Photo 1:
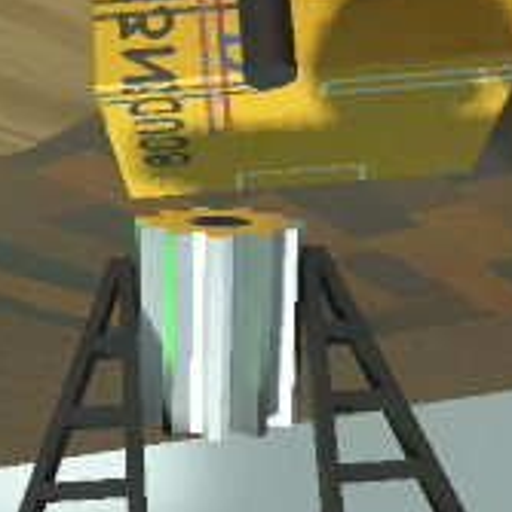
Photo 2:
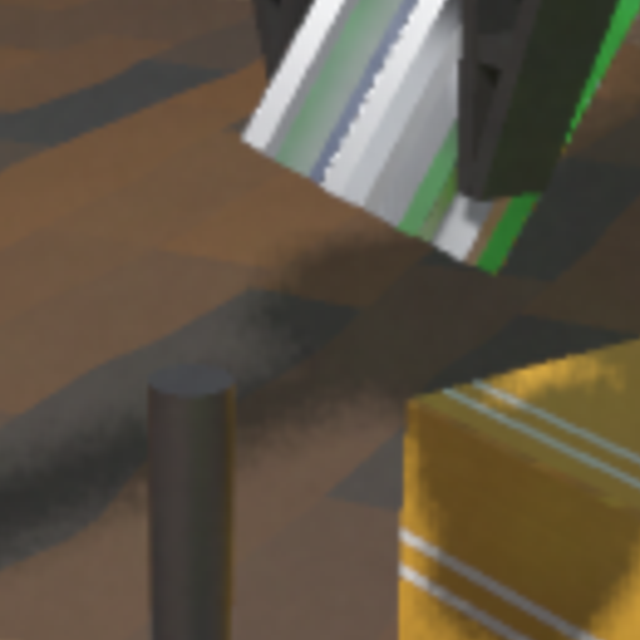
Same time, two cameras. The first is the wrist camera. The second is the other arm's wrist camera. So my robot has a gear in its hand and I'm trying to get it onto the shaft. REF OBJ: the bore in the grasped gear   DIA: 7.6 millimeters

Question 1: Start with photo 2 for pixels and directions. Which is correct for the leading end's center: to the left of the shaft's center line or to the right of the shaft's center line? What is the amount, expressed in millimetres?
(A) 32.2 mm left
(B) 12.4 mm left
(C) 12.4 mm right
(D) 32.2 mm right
C

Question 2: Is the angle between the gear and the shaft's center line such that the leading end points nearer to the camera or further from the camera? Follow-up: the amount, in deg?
Nearer, 13 degrees

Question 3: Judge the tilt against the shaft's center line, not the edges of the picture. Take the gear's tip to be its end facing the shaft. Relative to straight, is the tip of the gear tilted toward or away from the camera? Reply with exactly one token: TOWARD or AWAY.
TOWARD

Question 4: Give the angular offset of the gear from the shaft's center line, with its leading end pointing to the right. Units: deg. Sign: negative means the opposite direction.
-27

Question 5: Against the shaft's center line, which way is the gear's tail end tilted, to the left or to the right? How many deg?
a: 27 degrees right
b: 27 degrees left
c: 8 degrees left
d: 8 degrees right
a
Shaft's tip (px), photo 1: (270, 76)
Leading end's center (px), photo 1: (219, 221)
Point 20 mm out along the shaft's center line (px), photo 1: (285, 244)
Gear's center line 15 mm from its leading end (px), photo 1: (217, 342)
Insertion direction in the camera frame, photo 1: [-0.06, -0.96, 0.28]
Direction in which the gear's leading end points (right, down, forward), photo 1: [0.02, -0.97, -0.23]
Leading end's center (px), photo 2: (369, 206)
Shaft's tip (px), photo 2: (191, 379)
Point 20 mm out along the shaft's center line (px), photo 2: (192, 109)
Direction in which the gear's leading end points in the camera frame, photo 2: [-0.47, 0.88, 0.05]
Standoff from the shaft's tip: 13.2 mm
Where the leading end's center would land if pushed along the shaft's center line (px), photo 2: (364, 381)
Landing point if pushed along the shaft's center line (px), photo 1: (212, 120)
